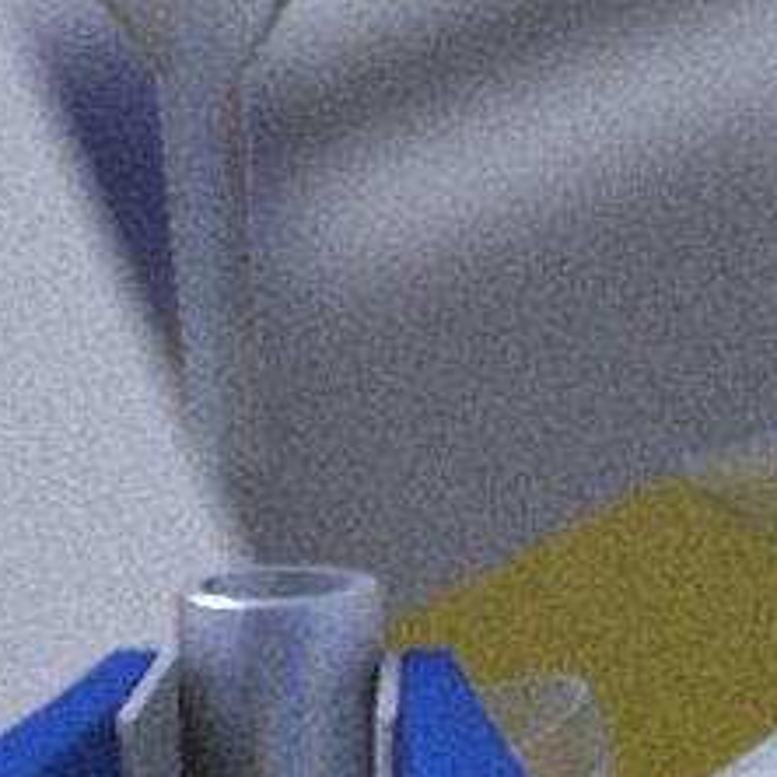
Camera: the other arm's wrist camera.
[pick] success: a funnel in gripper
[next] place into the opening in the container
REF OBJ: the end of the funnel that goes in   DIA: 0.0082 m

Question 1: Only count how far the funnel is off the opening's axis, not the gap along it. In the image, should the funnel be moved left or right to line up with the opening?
Right
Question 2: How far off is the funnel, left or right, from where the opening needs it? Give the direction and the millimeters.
4.3 mm left
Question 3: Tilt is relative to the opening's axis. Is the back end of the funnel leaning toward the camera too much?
No
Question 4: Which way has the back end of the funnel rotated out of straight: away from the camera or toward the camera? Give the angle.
Away from the camera, 6°
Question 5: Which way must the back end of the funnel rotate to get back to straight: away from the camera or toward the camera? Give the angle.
Toward the camera, 6°
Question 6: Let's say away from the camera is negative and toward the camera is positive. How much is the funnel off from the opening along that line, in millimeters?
-4.2 mm
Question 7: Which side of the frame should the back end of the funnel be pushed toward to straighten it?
Right
